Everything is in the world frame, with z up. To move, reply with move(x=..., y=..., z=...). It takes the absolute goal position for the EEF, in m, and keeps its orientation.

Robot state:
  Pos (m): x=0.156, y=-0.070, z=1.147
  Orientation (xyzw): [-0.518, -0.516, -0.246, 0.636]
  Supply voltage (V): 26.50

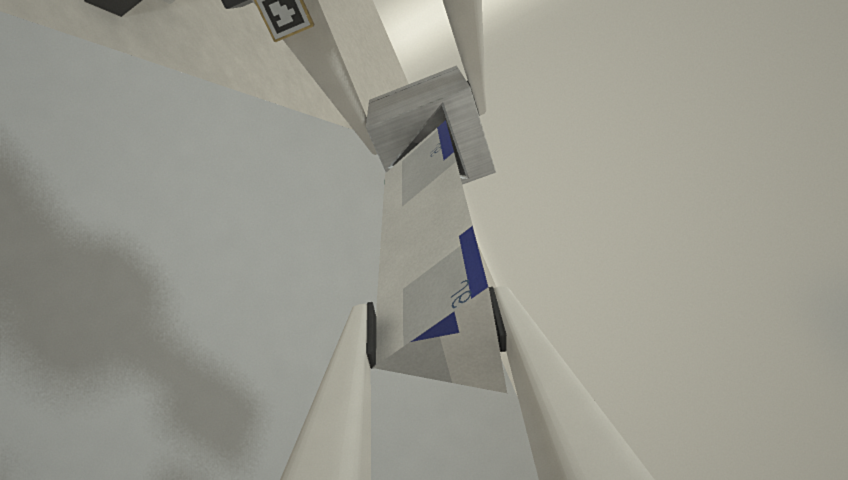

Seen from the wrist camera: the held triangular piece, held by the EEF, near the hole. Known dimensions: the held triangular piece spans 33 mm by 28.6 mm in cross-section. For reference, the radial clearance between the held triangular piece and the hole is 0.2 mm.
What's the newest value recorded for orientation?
[-0.518, -0.516, -0.246, 0.636]
